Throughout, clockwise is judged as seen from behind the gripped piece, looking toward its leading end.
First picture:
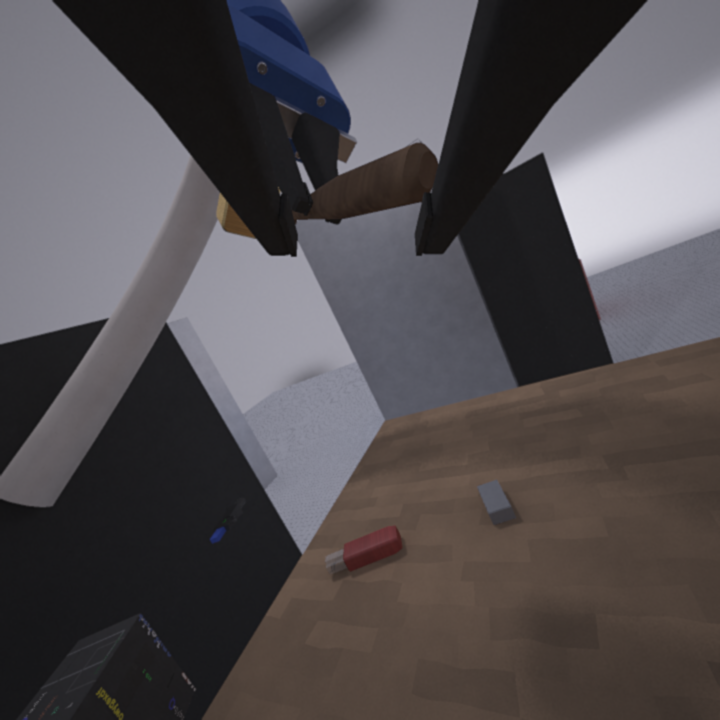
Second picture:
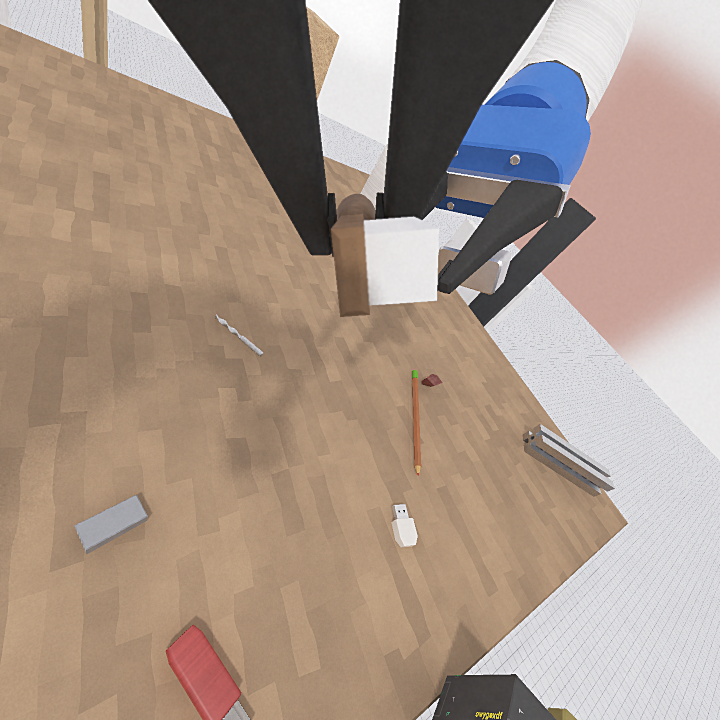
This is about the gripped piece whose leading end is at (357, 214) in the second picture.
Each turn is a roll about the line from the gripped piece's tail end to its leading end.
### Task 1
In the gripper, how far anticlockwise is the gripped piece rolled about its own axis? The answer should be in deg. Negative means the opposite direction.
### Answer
4

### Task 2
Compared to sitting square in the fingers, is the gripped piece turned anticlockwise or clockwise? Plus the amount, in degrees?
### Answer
4° anticlockwise
